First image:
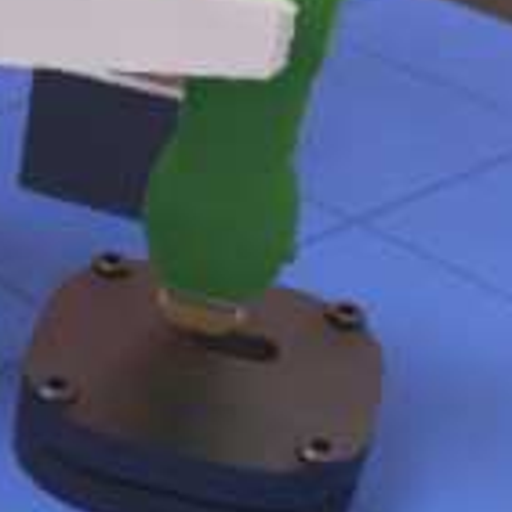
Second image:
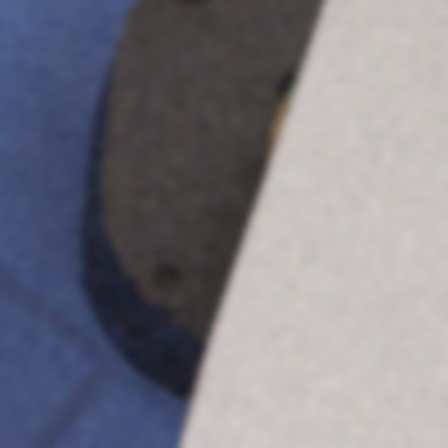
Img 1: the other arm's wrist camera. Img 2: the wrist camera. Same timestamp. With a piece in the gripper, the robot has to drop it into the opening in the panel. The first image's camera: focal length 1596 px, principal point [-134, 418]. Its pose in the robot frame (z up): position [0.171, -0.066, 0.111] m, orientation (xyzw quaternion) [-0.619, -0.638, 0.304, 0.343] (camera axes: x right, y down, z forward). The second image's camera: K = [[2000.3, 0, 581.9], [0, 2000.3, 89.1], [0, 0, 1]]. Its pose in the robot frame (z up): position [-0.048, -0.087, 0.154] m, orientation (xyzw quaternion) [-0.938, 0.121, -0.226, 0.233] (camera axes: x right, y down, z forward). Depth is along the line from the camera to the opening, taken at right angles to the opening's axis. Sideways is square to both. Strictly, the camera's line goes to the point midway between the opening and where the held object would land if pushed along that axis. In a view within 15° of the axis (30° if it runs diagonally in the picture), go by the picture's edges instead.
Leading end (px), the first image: [198, 317]
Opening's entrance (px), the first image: [236, 344]
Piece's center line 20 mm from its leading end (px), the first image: [227, 181]
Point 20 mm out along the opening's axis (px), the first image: [271, 193]
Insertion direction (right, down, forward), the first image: [-0.06, 0.81, 0.58]
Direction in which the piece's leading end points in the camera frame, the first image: [-0.01, 0.71, 0.71]
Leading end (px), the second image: [295, 156]
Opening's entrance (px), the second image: [310, 116]
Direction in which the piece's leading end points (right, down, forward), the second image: [-0.52, 0.46, 0.72]
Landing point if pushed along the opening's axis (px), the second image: [291, 165]
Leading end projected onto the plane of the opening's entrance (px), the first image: [196, 328]
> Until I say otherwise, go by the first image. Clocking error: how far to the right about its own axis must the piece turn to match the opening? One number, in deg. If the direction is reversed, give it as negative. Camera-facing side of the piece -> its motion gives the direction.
5.5
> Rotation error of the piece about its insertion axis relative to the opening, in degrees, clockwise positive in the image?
+5.5
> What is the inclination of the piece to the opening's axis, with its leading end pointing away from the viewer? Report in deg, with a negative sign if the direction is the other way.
9.9
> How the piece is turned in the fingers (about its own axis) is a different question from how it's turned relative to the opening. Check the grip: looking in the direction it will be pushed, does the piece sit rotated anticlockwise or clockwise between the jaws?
It sits rotated clockwise between the jaws.
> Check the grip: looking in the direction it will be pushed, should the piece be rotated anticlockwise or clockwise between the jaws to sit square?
It should be rotated anticlockwise between the jaws.
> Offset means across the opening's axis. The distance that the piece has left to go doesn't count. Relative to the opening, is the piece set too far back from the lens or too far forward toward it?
Too far back from the lens, 1.7 mm.
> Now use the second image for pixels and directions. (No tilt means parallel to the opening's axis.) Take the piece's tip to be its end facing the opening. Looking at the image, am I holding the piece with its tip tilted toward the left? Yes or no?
Yes
